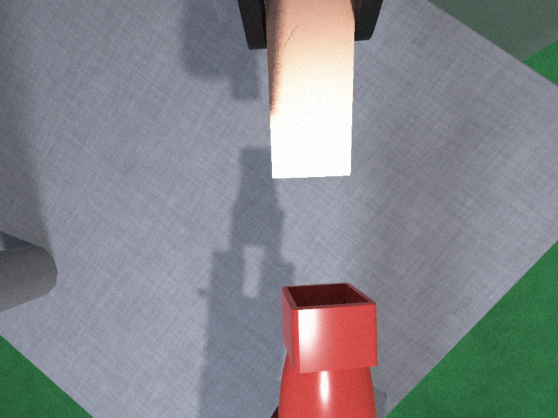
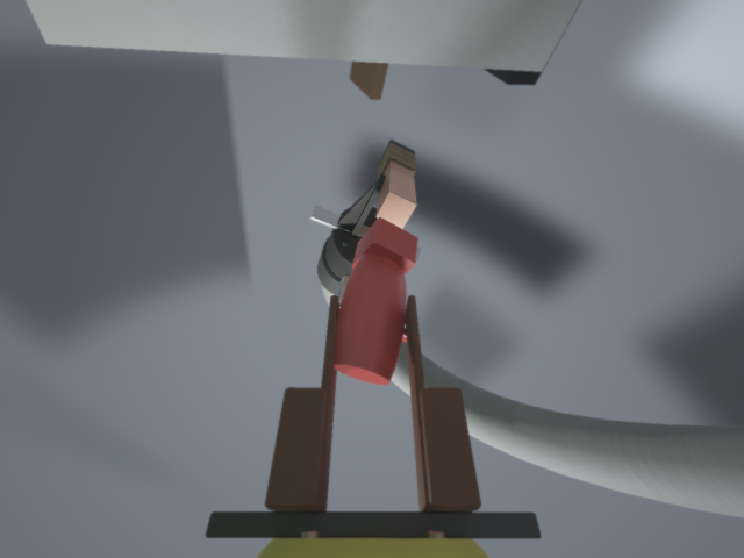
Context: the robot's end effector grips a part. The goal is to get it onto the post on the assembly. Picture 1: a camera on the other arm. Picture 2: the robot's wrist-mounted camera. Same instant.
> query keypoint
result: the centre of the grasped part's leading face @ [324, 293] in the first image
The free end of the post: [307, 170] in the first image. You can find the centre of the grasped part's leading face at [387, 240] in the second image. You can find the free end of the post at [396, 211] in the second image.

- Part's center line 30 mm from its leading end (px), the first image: [326, 388]
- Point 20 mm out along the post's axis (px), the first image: [308, 237]
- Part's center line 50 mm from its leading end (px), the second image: [372, 321]
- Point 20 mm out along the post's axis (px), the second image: [395, 226]
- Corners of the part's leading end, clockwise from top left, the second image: [379, 215], [419, 238], [394, 261], [357, 242]
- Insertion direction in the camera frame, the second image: [0.06, -0.62, 0.78]
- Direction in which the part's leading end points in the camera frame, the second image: [0.17, -0.79, 0.59]
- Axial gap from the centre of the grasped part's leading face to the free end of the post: 39.5 mm
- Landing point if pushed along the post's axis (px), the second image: [389, 208]
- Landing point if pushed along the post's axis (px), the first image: [325, 169]
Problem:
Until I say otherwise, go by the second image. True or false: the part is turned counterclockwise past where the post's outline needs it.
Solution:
False
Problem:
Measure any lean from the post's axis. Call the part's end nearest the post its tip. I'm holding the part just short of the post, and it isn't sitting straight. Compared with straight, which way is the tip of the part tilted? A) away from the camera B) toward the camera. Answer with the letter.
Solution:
B
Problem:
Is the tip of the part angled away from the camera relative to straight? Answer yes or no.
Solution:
no
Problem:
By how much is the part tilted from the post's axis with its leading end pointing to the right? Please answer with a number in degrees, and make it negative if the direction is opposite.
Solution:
6.2
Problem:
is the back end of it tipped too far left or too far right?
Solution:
left
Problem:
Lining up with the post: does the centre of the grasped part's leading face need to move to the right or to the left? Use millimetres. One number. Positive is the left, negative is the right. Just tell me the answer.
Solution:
-4.4
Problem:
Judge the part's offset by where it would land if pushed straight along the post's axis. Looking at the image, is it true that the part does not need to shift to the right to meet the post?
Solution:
No
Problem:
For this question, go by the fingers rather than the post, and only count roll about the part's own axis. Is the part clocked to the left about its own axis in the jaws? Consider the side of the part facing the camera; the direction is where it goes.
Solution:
No
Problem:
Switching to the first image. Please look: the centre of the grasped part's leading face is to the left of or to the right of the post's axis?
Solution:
Right
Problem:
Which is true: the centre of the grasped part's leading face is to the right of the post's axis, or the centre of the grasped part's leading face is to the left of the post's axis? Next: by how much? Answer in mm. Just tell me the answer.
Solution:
Right, 4.9 mm
